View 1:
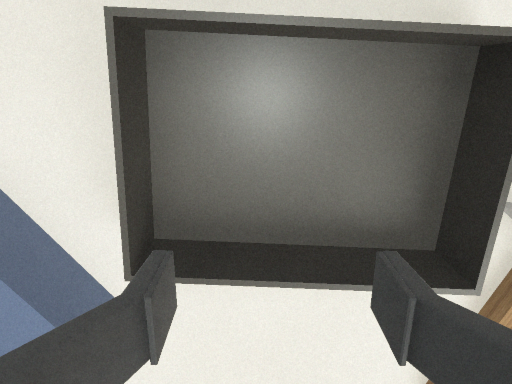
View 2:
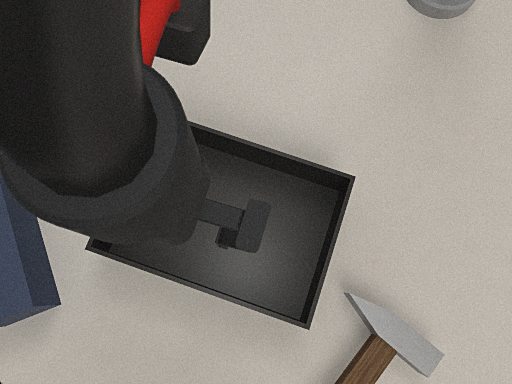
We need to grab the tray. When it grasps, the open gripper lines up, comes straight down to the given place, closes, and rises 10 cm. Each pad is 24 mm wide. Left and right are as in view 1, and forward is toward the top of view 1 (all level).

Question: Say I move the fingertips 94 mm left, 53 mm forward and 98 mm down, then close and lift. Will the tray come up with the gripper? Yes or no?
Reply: Yes

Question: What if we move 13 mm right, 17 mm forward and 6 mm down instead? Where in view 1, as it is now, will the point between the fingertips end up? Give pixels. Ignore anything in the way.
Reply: (309, 231)

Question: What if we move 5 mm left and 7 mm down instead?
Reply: (261, 270)
